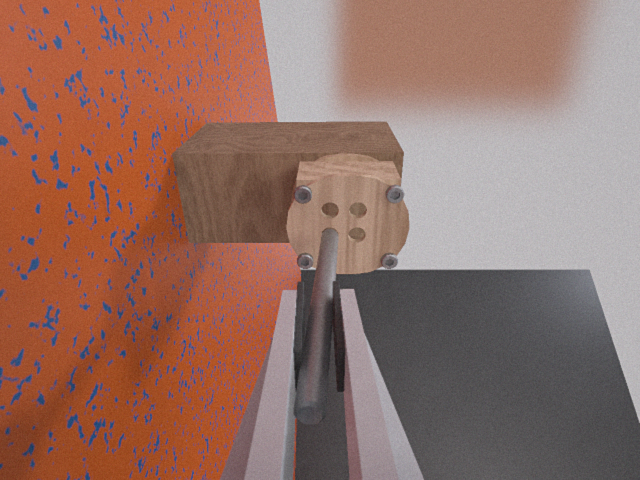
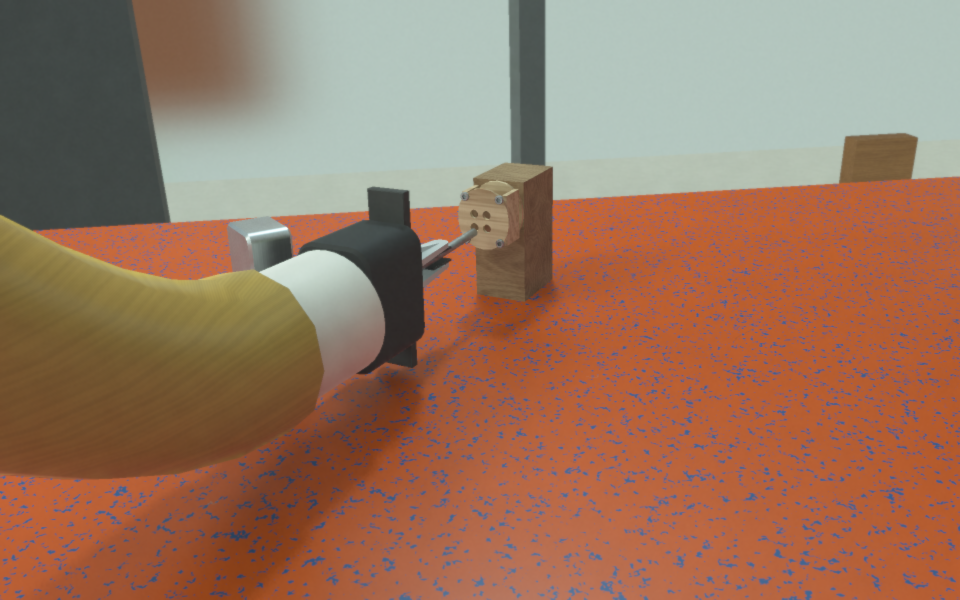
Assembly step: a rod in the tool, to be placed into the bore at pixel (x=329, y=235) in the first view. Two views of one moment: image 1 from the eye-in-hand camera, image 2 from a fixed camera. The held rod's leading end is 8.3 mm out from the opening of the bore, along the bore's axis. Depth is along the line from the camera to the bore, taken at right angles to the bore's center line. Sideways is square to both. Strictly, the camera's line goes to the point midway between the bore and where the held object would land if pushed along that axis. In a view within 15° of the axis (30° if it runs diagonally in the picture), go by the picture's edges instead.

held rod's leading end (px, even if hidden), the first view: [330, 236]
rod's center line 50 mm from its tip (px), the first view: [316, 355]
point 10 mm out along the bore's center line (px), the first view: [330, 251]
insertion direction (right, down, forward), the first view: [0.02, -0.48, 0.88]
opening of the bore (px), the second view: [486, 228]
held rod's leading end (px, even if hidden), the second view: [474, 231]
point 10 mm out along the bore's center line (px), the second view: [479, 233]
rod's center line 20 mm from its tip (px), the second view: [456, 243]
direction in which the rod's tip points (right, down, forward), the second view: [0.51, -0.40, 0.76]
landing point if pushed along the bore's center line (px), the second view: [480, 228]
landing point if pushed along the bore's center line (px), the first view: [329, 223]
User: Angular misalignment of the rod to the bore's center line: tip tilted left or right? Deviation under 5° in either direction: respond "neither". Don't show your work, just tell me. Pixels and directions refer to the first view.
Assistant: neither
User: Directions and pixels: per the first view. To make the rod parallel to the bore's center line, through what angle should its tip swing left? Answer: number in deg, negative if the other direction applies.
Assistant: 3
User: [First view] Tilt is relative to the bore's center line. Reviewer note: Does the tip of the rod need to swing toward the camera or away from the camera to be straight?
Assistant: The tip needs to swing 3° toward the camera.
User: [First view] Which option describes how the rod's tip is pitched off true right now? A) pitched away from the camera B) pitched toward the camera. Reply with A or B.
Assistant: A
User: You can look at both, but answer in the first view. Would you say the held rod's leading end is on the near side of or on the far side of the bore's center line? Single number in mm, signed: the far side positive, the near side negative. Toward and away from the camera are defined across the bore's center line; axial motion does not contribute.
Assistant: -4.2
